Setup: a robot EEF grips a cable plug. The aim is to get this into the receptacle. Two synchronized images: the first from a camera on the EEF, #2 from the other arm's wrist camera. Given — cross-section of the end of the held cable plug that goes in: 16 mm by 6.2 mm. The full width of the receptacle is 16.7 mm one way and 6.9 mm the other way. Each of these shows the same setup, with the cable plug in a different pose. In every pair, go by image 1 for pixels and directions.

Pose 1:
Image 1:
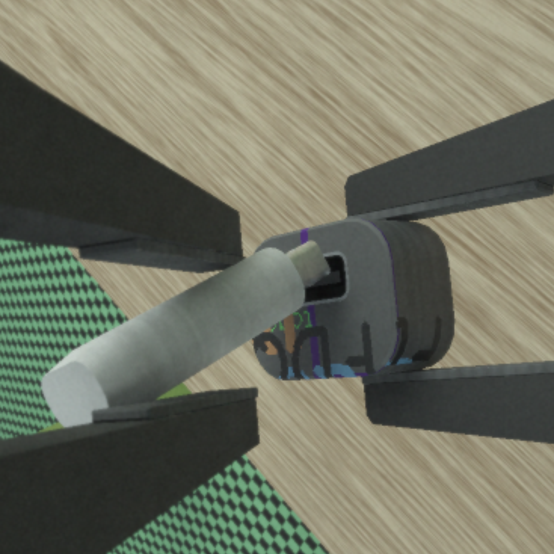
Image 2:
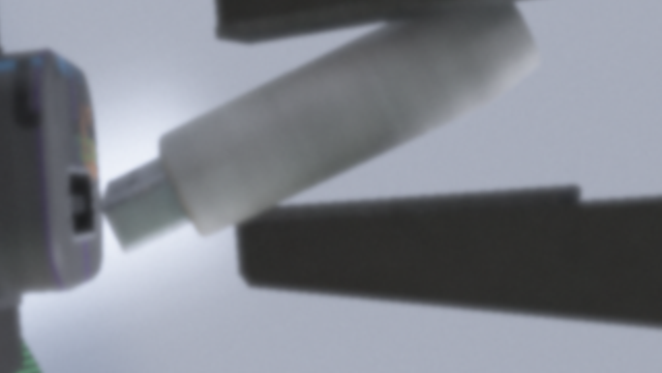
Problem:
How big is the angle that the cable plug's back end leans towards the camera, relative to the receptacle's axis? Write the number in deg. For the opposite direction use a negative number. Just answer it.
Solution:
2

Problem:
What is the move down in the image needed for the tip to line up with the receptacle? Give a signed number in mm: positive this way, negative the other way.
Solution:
1.8

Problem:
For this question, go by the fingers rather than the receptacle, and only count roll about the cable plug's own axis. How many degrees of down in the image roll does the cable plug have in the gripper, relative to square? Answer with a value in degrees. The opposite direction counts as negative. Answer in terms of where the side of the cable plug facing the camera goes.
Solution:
-11

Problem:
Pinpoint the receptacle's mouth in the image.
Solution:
(307, 281)

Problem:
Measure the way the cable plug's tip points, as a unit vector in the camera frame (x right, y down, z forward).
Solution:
[0.66, -0.39, 0.64]

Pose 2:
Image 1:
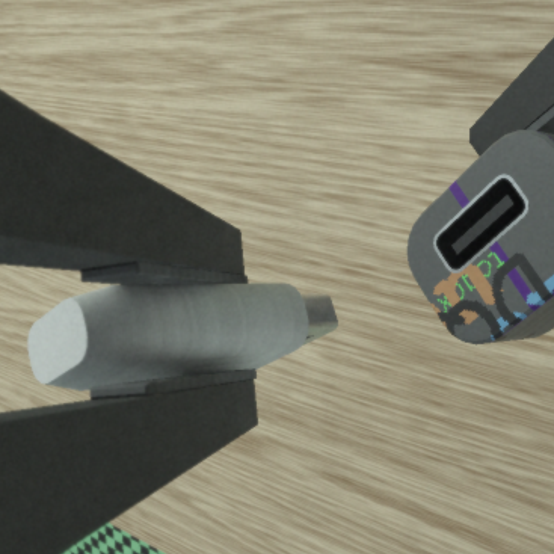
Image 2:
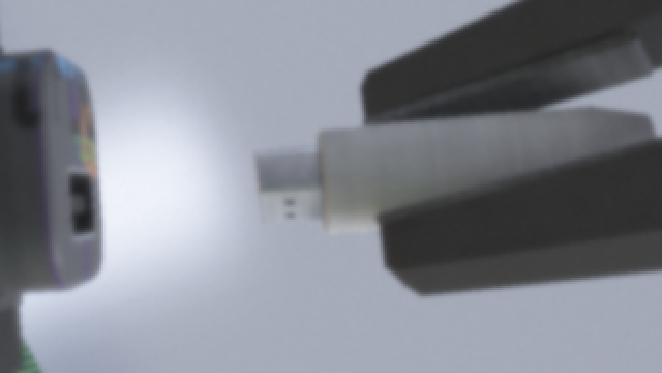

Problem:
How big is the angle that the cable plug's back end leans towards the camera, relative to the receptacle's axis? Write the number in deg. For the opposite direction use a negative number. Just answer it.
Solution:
0

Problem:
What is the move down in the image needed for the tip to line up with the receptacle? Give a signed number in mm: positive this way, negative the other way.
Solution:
-16.1

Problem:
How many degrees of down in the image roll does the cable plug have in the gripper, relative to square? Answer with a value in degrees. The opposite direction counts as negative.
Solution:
-15

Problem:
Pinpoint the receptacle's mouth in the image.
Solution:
(478, 225)

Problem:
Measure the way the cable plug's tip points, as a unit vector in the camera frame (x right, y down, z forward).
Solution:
[0.74, -0.03, 0.67]

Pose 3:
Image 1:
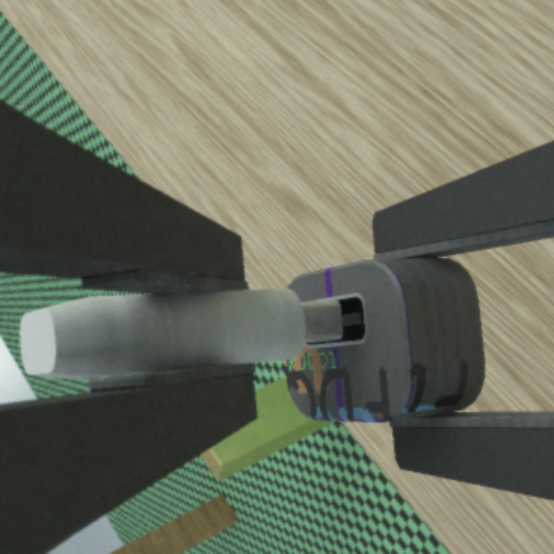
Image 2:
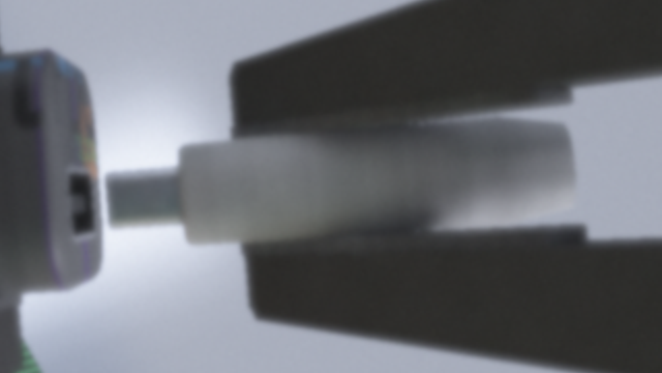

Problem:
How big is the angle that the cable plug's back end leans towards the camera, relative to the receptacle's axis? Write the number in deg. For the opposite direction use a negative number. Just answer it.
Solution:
0

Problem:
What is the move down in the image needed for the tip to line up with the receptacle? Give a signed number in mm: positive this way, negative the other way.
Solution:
0.0

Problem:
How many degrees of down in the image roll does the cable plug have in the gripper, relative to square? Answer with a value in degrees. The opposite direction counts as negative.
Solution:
0

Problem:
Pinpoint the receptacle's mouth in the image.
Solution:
(331, 321)

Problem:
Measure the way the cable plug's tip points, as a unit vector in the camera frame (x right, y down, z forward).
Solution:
[0.85, -0.05, 0.52]

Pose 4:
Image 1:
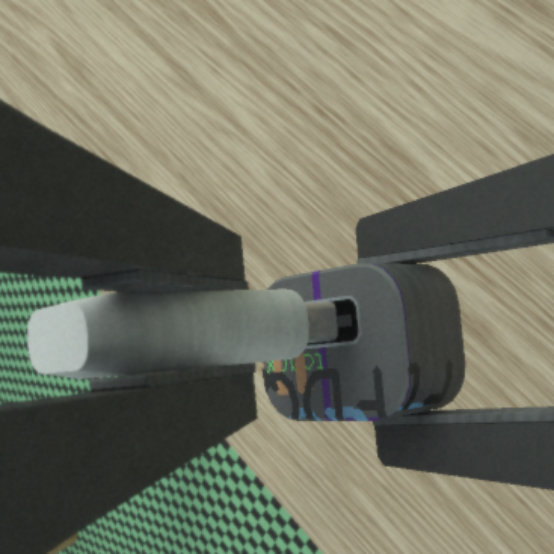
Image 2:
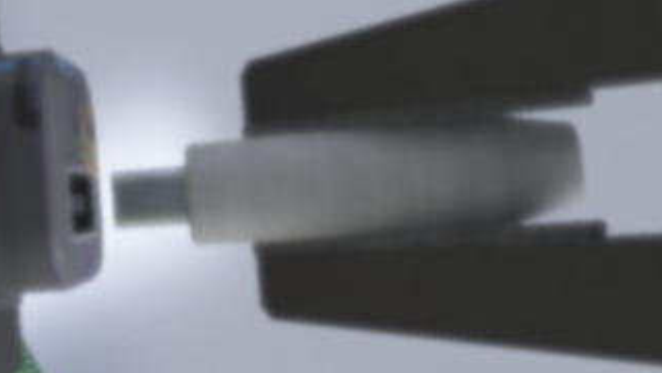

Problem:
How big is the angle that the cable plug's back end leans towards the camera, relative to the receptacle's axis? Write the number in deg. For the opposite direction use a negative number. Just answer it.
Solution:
0

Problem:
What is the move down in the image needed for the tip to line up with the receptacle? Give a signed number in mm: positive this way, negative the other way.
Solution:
0.0

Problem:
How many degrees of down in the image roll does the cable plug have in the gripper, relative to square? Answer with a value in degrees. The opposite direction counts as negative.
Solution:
0

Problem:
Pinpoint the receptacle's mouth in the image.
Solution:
(319, 323)

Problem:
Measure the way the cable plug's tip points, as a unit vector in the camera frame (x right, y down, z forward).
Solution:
[0.74, -0.03, 0.68]

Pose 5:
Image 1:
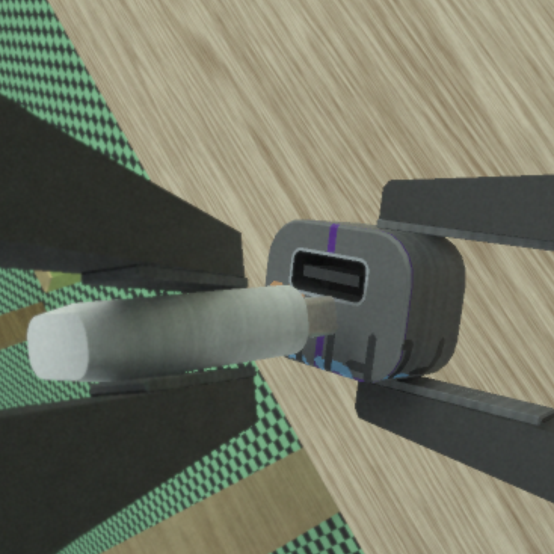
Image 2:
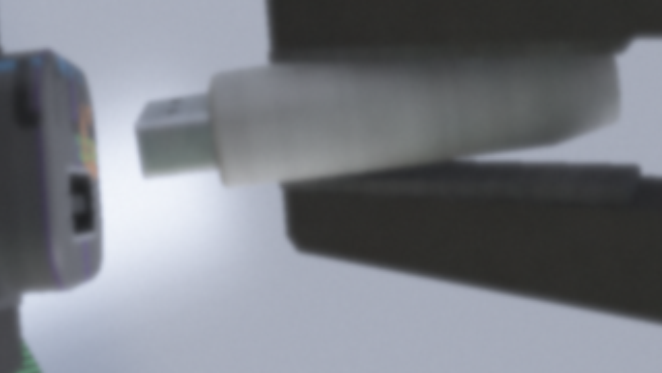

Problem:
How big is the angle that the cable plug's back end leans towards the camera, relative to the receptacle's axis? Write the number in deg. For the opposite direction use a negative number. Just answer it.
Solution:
0

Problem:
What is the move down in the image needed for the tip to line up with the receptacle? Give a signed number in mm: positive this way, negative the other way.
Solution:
-6.7

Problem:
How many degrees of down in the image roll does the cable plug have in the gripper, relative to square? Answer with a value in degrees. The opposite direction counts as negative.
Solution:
3

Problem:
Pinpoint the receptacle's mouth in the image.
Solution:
(327, 275)

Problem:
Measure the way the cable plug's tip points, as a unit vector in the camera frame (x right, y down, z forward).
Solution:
[0.74, -0.08, 0.67]
